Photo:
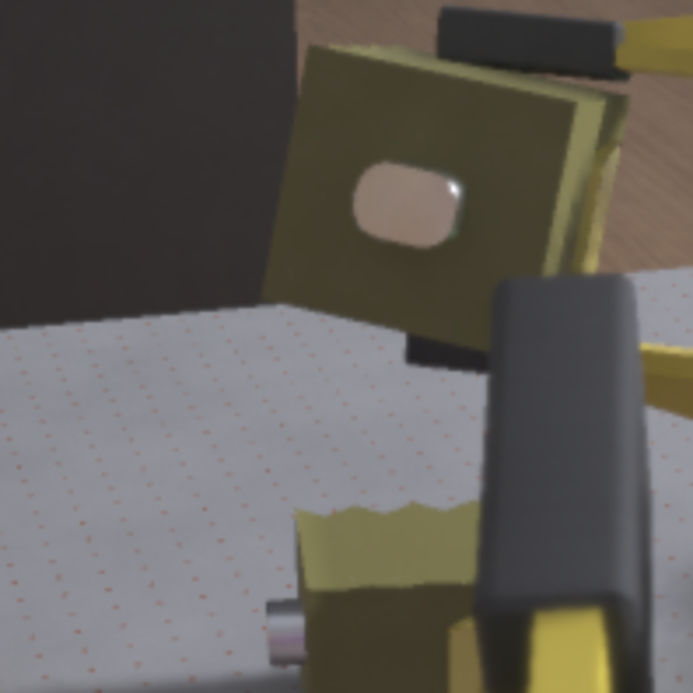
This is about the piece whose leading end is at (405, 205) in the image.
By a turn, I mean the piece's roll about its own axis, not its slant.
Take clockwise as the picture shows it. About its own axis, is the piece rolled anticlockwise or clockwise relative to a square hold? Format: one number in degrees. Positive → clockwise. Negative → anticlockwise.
6
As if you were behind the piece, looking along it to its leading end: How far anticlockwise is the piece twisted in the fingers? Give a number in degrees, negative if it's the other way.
6
